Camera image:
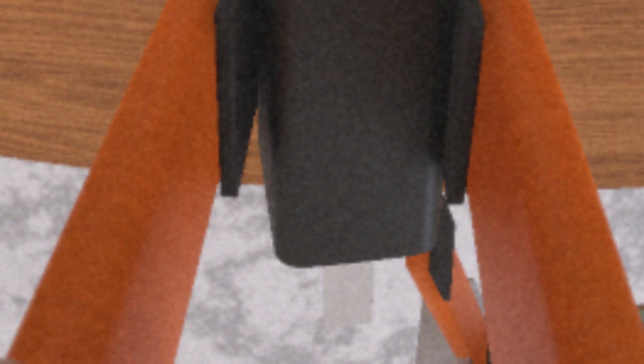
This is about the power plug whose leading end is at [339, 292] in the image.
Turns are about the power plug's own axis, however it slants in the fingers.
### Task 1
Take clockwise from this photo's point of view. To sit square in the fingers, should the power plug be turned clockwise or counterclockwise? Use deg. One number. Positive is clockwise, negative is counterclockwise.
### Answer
10.8
